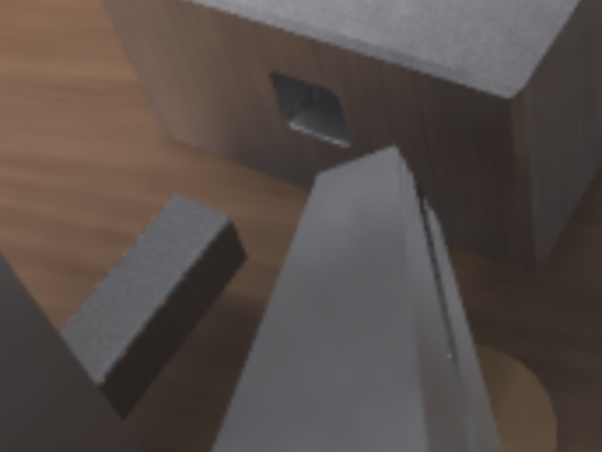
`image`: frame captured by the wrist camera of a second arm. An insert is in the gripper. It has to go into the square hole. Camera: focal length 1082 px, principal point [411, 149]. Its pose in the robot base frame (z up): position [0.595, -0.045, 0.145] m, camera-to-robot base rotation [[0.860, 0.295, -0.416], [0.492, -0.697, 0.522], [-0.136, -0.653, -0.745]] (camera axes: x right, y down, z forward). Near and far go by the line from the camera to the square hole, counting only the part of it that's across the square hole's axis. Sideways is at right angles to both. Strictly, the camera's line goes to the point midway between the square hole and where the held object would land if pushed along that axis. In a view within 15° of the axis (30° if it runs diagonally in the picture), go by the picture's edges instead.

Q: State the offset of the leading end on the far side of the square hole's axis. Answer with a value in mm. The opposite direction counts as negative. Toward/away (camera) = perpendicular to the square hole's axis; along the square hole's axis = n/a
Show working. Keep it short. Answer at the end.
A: Leading end at [211, 226], square hole at [310, 109]
Gap along the axis ≈ 23.4 mm
Pushed straight in, it lands at [297, 118]
Its miss has a component of 15.0 px away from the camera
Scale that way ≈ 3.14 px/mm
Offset = 15.0 / 3.14 = 4.8 mm
=> 4.8
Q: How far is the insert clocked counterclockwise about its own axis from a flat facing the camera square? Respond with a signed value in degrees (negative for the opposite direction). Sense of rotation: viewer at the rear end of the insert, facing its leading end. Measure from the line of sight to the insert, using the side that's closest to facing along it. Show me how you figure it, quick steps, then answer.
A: Across its leading end, its midline runs from [183, 215] to [240, 238]
Square to the camera, that would run from [182, 204] to [240, 249]
So it's rolled about 36° counterclockwise
=> 36
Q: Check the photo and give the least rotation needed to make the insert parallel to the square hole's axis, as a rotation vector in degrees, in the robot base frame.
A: [0, 0, 0]
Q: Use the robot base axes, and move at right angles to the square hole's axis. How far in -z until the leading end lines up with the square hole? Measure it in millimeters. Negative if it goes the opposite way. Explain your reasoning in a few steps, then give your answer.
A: Move right ≈ 0.7 mm, along [0.81, 0.00, -0.58]
Move away from the camera ≈ -4.8 mm, along [-0.58, 0.00, -0.81]
z: 0.7 × -0.58 + -4.8 × -0.81 = 3.5 mm
=> -3.5
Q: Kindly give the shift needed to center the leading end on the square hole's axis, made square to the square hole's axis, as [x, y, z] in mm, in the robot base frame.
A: [3.4, 0.0, 3.5]
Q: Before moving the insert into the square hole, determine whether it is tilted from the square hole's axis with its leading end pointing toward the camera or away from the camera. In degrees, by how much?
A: 0°
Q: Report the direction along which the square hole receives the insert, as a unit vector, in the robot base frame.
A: [0.00, 1.00, 0.00]
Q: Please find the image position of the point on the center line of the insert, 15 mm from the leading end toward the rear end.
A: [148, 305]
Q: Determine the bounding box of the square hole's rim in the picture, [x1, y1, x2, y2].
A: [269, 71, 350, 147]
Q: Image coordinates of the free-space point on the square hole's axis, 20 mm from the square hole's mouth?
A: [236, 202]
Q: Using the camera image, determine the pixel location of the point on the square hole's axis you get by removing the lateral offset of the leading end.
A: [222, 219]
